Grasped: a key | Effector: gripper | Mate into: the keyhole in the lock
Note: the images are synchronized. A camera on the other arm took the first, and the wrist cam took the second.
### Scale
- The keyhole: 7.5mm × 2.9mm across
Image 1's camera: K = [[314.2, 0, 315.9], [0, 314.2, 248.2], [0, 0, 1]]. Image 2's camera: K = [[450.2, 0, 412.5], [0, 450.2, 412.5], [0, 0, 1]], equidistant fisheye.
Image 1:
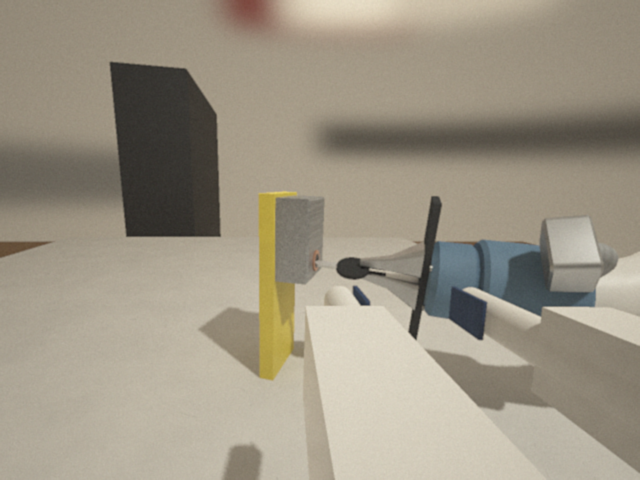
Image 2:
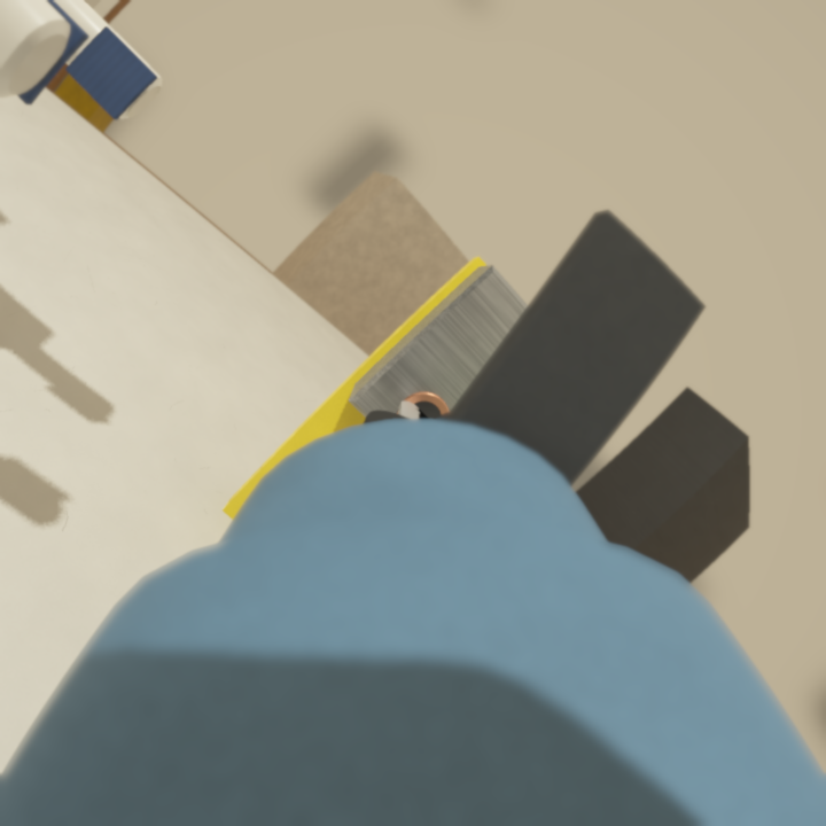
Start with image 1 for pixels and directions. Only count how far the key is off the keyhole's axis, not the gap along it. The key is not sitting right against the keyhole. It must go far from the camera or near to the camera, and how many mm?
Far from the camera, by 6.7 mm.
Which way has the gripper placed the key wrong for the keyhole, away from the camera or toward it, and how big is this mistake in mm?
Toward the camera, 6.7 mm.
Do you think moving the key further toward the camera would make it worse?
Yes
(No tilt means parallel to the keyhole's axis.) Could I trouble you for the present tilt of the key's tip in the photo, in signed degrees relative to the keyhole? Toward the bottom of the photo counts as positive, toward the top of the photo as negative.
-2°
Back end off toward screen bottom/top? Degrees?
Toward screen bottom, 2°
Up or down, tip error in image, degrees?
Up 2°
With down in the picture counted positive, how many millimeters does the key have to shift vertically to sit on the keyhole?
-2.0 mm
